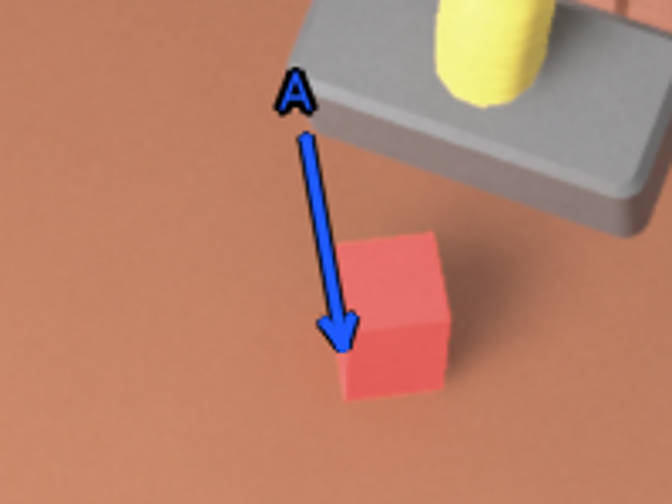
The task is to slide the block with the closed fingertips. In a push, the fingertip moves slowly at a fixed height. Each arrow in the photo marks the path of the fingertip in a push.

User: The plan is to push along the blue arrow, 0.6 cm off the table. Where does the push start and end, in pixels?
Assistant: From (306, 138) to (342, 346)

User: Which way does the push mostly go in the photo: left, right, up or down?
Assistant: down

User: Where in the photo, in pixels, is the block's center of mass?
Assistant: (388, 318)

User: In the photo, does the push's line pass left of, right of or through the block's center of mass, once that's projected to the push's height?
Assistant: Left of it

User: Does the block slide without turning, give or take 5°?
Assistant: No.
